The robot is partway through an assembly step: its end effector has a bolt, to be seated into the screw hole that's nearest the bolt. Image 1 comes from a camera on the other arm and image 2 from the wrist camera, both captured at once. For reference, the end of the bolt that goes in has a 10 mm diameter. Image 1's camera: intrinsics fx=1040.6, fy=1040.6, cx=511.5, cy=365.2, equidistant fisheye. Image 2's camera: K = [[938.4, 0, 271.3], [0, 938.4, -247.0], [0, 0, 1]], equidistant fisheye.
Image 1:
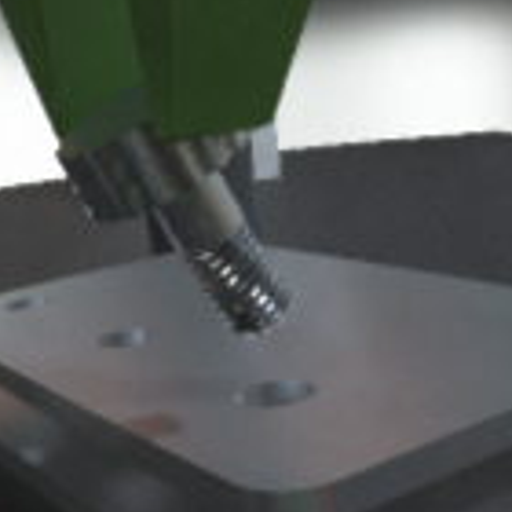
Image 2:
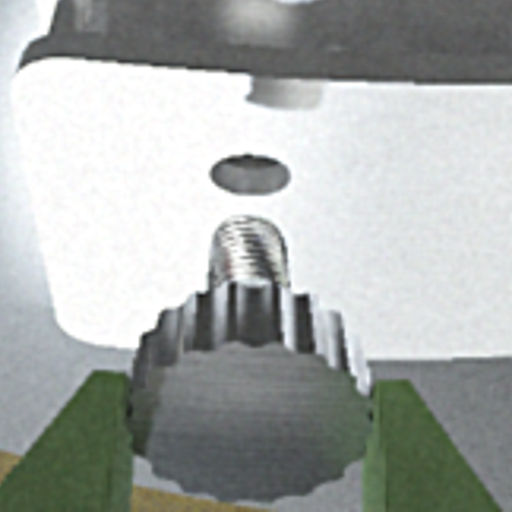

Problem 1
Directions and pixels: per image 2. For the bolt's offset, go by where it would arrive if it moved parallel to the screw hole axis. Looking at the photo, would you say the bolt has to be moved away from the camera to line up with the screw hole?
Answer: Yes
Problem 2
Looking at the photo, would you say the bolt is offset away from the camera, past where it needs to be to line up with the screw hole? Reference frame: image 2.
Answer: No
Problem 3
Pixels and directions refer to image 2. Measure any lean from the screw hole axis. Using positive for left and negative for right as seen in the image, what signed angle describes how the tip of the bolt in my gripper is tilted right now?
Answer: 2°
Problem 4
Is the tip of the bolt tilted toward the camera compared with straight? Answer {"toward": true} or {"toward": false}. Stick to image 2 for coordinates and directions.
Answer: {"toward": false}
